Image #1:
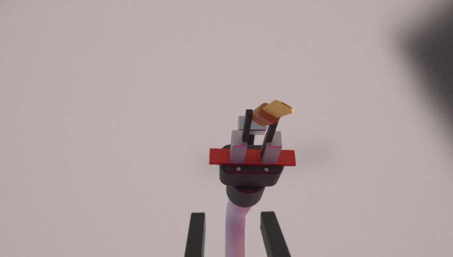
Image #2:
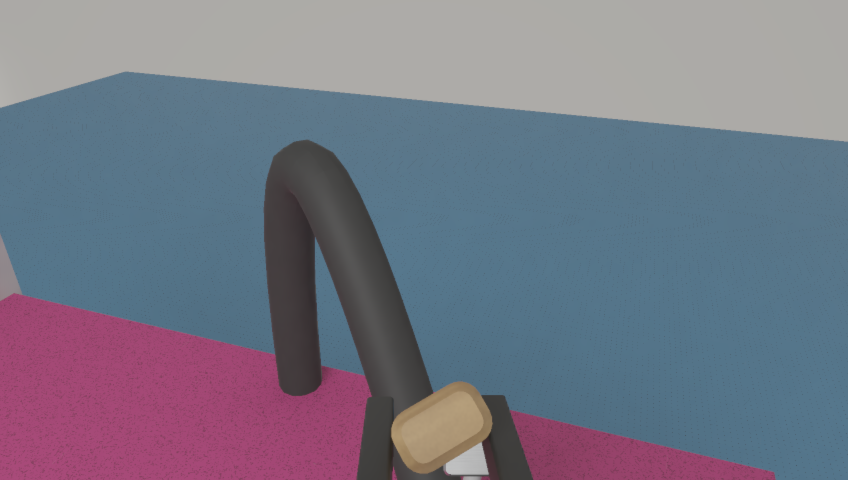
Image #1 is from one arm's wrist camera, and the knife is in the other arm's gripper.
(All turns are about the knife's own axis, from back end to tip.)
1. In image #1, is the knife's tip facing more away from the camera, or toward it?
Toward

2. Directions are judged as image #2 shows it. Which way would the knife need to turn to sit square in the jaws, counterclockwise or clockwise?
Clockwise

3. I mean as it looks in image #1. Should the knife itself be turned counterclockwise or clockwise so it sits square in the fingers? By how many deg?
Counterclockwise, 29°
